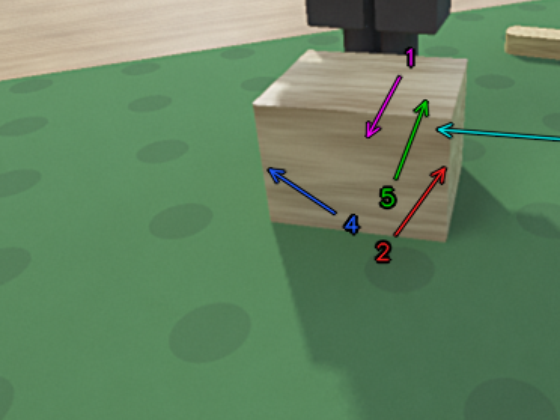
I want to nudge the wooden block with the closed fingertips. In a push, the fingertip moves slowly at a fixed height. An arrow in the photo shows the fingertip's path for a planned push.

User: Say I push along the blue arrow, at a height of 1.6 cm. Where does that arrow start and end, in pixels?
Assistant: From (334, 213) to (270, 170)

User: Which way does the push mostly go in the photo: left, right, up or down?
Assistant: left

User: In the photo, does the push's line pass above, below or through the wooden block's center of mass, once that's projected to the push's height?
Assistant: Below it

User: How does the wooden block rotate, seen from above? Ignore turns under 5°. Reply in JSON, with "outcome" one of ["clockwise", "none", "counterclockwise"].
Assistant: {"outcome": "clockwise"}
